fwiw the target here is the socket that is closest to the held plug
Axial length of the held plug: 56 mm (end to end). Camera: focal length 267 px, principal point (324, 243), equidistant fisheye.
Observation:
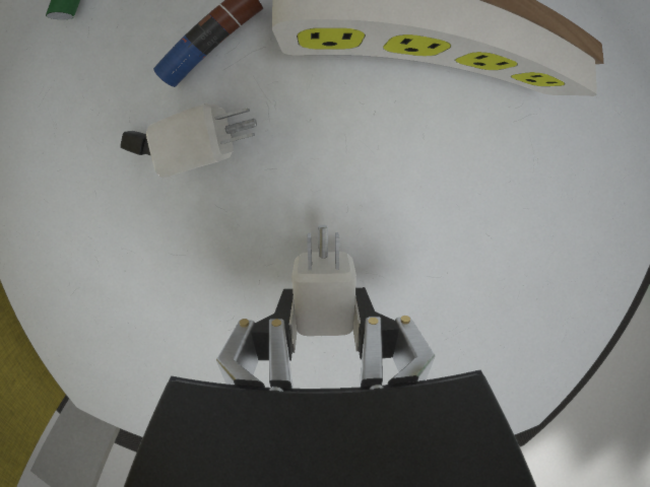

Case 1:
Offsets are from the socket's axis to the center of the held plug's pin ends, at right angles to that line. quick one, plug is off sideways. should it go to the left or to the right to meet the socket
to the right
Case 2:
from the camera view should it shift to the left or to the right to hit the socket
to the right
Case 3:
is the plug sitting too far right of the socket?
no
